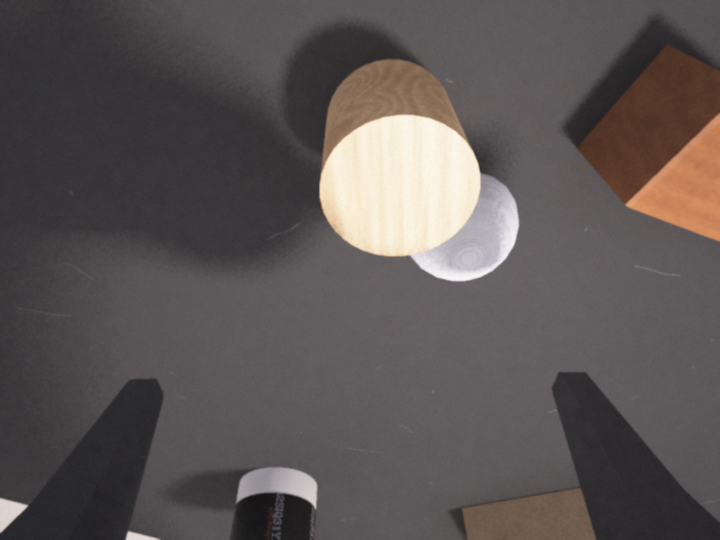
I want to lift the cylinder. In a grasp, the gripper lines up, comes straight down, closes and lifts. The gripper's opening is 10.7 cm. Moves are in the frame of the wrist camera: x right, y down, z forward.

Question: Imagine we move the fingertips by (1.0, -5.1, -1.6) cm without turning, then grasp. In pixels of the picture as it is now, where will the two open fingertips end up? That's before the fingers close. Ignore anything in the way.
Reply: (173, 188) and (626, 182)

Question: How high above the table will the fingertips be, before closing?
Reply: 4.2 cm

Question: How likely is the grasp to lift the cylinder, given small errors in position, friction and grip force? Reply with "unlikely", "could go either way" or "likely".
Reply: could go either way
